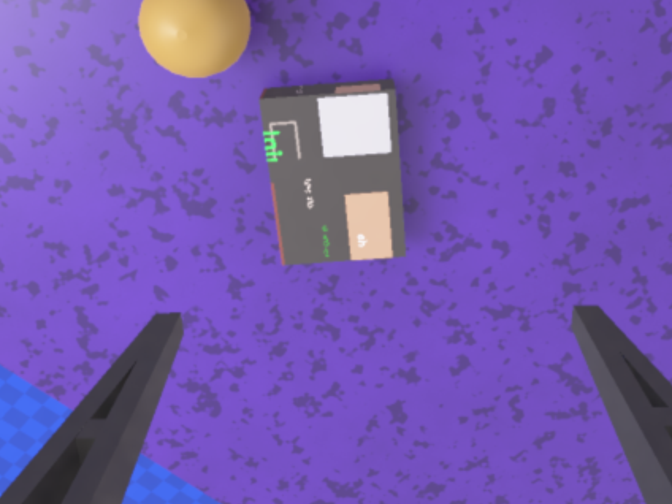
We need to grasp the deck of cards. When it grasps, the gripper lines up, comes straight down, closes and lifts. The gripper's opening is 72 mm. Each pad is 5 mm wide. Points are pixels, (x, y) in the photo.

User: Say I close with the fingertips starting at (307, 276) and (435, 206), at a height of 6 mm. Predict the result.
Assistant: A finger catches its edge, and pushes it aside.
